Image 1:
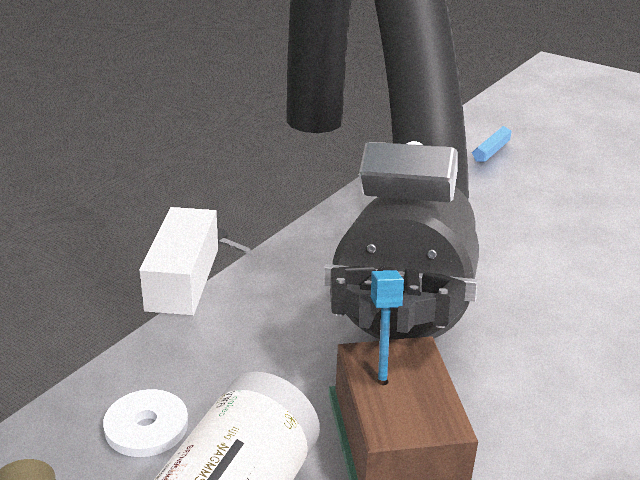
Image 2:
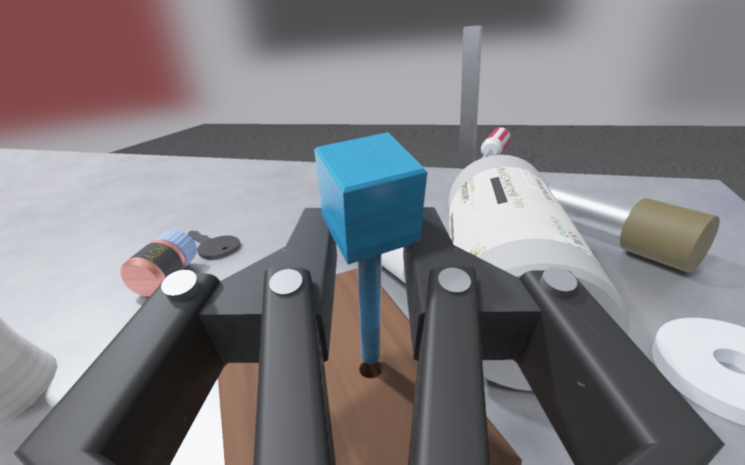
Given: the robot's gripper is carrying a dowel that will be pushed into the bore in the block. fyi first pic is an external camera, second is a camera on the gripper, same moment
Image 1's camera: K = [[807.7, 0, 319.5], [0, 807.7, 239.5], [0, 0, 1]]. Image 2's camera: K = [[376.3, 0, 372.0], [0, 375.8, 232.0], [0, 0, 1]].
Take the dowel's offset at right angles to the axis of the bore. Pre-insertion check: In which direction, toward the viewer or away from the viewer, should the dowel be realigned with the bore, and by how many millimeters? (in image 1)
Away from the viewer, 1.4 mm
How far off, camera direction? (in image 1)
1.4 mm too close to the camera.
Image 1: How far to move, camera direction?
1.4 mm away from the camera.
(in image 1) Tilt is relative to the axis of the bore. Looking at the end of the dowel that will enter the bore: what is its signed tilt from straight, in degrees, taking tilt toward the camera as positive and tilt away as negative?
15°
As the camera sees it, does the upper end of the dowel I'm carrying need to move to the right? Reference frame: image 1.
Yes
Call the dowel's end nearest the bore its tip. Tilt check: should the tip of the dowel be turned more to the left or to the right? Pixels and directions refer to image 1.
left
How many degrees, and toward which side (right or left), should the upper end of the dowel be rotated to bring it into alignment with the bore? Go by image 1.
2° to the right
